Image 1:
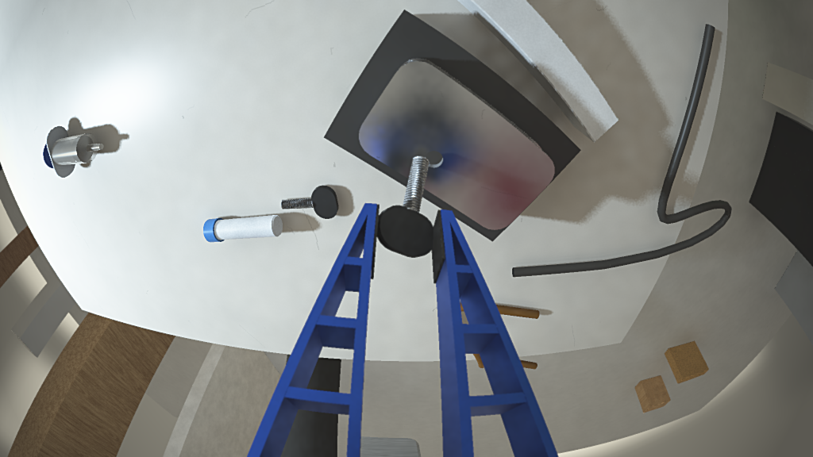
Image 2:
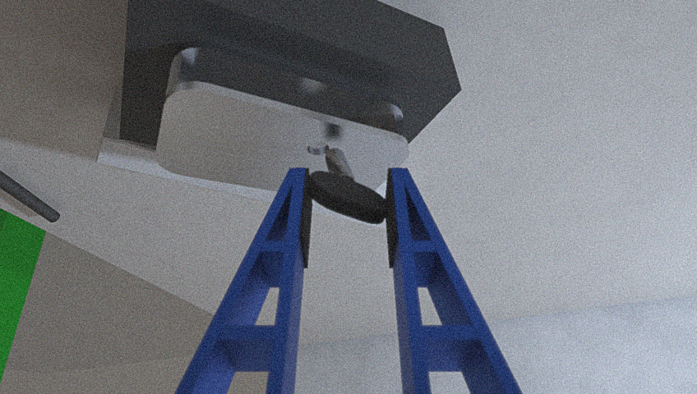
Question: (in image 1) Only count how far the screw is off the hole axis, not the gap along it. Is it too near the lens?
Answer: Yes
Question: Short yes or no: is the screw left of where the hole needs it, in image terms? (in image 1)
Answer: Yes
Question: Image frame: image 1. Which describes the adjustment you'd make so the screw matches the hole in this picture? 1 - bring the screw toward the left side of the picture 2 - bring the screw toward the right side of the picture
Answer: 2
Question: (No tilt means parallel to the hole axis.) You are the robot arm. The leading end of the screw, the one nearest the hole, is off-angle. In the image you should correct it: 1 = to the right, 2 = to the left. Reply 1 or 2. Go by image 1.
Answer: 2
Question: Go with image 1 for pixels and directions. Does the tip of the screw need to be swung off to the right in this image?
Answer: No.
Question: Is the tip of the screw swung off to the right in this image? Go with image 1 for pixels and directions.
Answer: Yes.
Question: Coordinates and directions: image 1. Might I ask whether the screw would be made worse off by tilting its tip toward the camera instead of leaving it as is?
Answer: Yes
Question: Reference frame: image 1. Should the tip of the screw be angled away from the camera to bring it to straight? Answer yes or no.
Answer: yes
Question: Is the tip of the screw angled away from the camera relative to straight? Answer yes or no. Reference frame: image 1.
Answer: no
